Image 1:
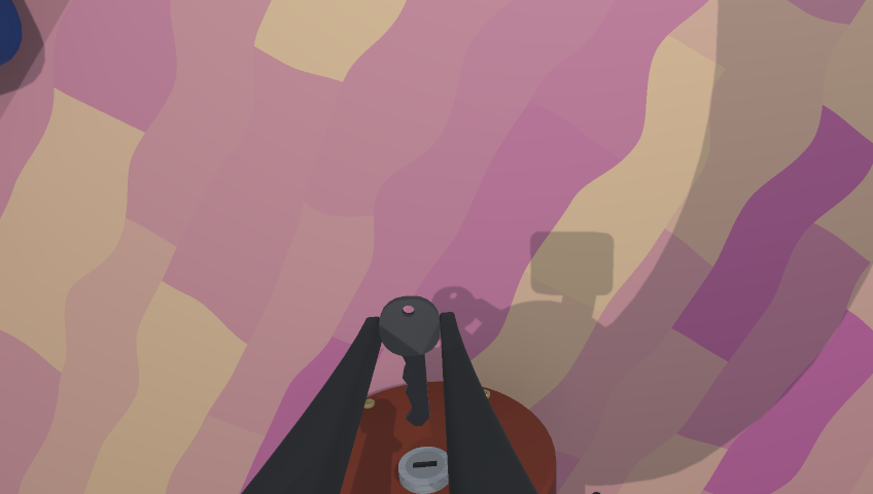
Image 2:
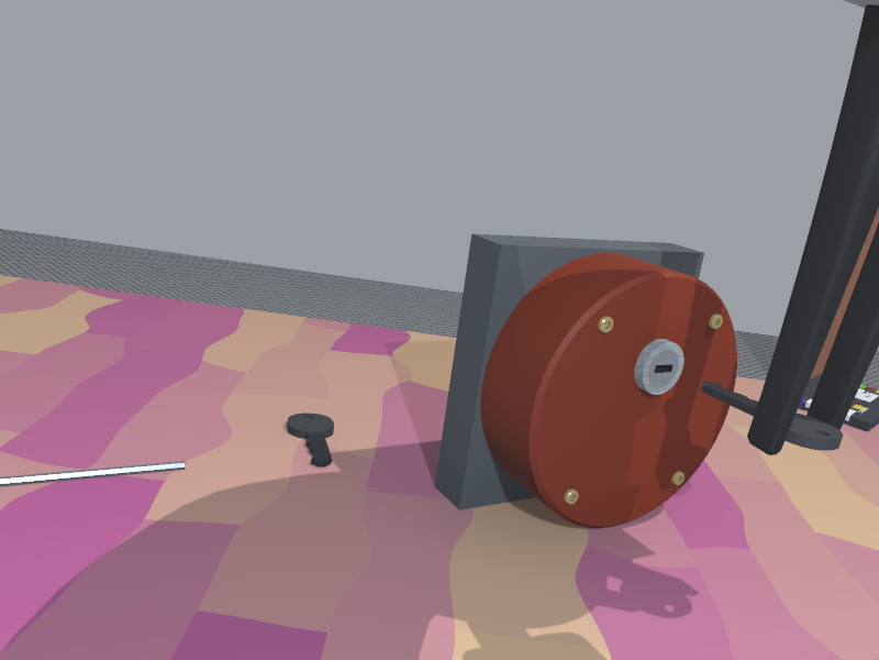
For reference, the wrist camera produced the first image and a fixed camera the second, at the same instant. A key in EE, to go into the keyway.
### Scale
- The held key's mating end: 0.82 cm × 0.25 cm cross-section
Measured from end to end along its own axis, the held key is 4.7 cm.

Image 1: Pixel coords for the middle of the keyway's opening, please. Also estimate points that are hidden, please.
(425, 464)
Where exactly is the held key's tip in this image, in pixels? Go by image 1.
(418, 423)
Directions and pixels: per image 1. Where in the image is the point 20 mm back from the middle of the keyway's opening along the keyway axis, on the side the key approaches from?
(420, 415)
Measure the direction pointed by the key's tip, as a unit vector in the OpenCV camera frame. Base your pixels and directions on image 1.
[0.07, 0.97, 0.25]
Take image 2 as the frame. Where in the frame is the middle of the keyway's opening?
(663, 368)
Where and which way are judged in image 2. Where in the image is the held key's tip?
(704, 384)
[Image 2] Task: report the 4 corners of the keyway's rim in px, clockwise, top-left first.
(655, 365), (673, 364), (671, 372), (653, 373)
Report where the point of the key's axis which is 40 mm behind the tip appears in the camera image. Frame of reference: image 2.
(811, 434)
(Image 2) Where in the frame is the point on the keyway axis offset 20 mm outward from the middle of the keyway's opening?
(708, 389)
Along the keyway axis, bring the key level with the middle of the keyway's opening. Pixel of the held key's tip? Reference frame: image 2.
(666, 366)
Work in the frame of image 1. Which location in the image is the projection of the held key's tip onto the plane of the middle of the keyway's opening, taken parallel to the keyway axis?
(422, 465)
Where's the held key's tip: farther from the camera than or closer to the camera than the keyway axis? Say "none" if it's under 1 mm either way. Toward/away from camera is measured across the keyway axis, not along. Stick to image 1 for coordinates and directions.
none
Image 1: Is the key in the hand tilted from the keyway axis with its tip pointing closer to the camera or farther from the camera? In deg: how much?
0°
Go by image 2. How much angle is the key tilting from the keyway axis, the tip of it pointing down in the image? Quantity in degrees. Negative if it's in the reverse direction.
0
